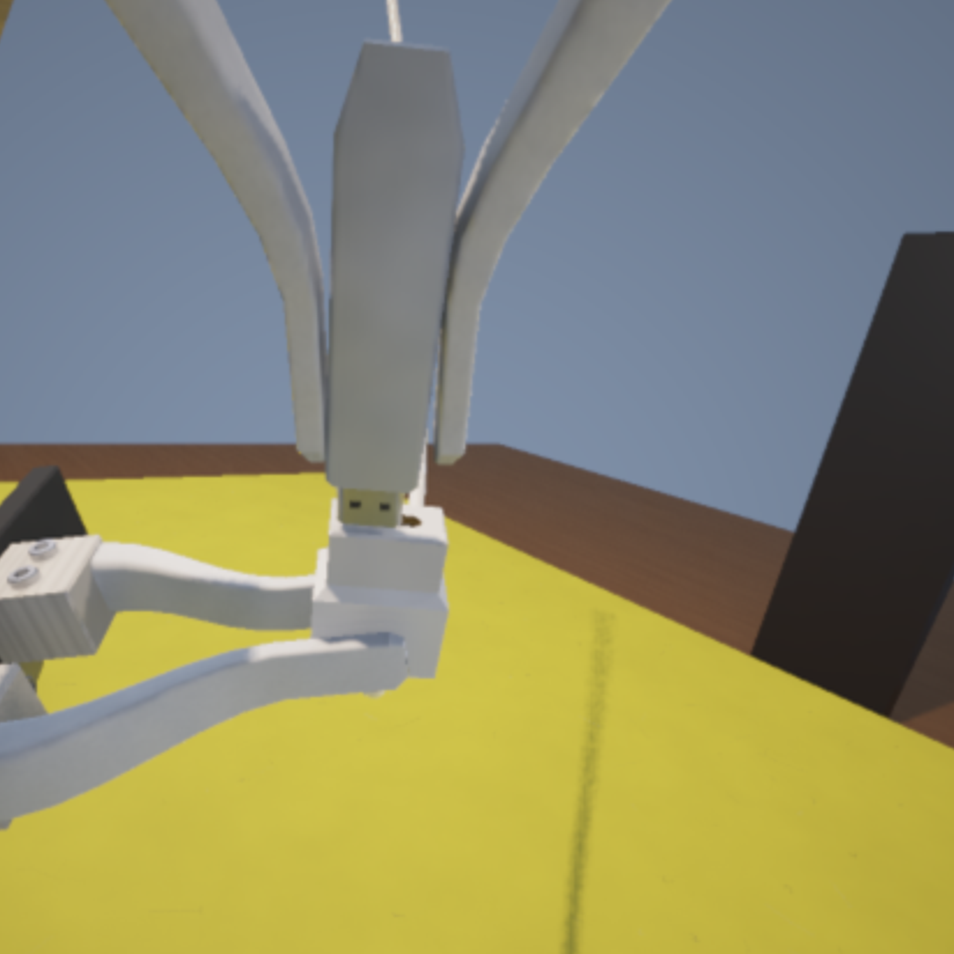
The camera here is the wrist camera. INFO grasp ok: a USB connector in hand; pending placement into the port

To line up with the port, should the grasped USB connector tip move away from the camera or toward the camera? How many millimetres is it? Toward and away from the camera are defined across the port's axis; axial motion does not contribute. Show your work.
Tip at (368, 521), port at (388, 519)
Gap along the axis ≈ 1.0 mm
Pushed straight in, it lands at (368, 528)
Its miss has a component of 11.7 px toward the camera
Scale that way ≈ 3.86 px/mm
Offset = 11.7 / 3.86 = 3.0 mm
=> away, 3.0 mm

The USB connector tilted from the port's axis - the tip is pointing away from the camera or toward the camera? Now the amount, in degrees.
away, 7°

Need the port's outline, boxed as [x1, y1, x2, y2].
[354, 511, 422, 527]

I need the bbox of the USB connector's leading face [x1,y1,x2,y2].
[336, 513, 400, 529]

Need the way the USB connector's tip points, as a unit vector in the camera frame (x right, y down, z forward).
[-0.09, 0.72, 0.69]

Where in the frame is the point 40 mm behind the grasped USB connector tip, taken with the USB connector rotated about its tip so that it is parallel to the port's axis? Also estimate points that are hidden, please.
(409, 143)

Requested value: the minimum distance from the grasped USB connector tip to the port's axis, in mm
4.0 mm
